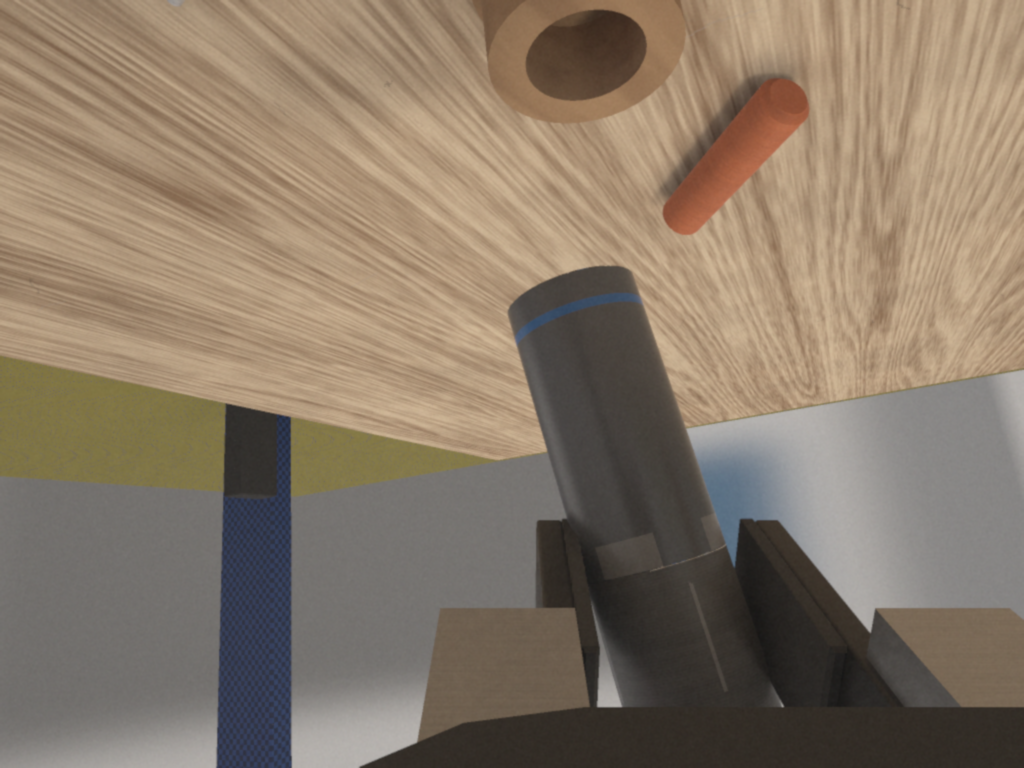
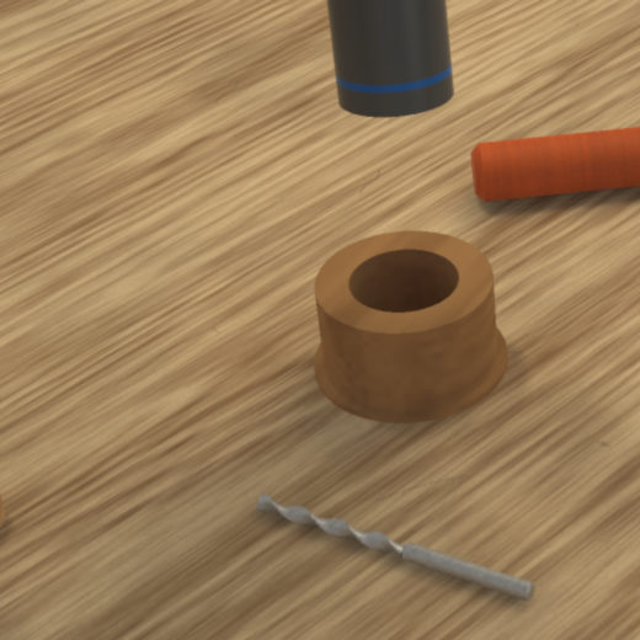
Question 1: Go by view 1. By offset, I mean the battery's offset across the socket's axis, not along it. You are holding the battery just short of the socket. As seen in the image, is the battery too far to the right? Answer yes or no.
No
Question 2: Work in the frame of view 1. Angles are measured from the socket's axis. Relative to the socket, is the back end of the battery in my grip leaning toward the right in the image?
Yes
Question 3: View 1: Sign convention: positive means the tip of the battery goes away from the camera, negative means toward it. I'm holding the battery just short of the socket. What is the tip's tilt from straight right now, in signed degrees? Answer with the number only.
-3.7
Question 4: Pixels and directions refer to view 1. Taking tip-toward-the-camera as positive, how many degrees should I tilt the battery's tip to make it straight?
-3.7 degrees
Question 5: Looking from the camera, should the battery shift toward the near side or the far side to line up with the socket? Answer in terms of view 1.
Far side
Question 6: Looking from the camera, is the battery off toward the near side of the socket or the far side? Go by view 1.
Near side
